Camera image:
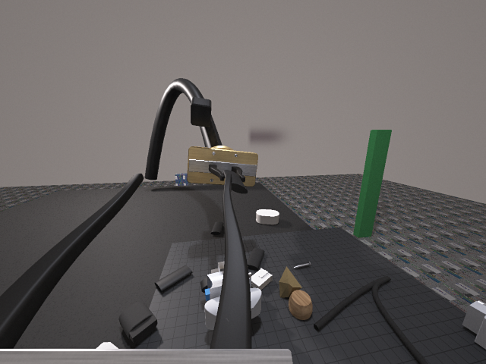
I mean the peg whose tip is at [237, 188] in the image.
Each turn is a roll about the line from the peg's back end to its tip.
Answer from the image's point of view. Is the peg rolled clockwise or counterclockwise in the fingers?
clockwise

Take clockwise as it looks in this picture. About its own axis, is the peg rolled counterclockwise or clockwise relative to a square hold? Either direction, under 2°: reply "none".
clockwise

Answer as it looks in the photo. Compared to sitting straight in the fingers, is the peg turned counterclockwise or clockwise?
clockwise
